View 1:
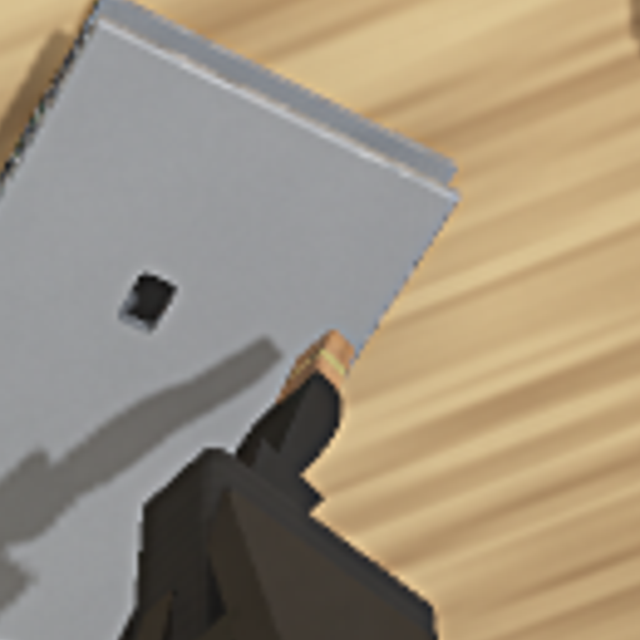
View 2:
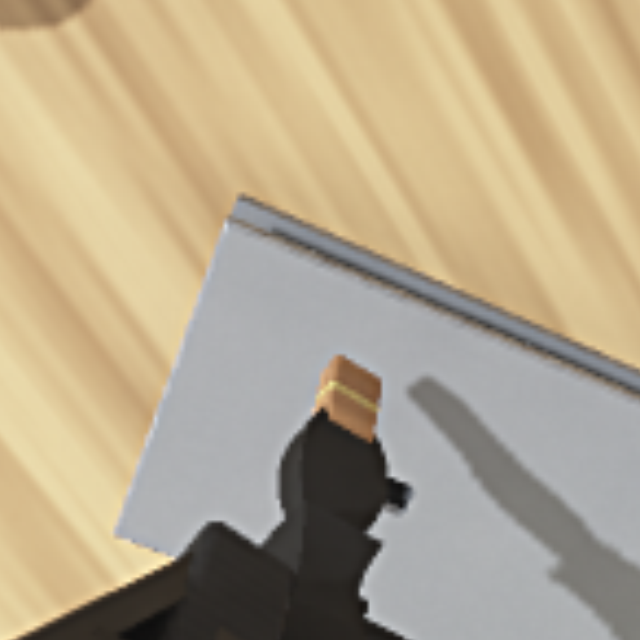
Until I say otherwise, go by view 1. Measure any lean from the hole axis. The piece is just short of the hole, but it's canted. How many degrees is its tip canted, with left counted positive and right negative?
-15°

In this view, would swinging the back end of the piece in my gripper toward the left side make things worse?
Yes

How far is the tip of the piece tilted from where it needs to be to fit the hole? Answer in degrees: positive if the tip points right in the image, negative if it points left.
+15°

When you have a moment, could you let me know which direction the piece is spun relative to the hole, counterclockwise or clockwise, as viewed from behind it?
Clockwise

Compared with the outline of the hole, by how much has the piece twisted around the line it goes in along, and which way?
Clockwise, 15°.

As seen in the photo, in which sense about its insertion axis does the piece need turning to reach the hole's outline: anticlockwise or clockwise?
anticlockwise

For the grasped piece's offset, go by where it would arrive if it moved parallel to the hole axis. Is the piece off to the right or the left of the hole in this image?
The right

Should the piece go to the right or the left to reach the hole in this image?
The left
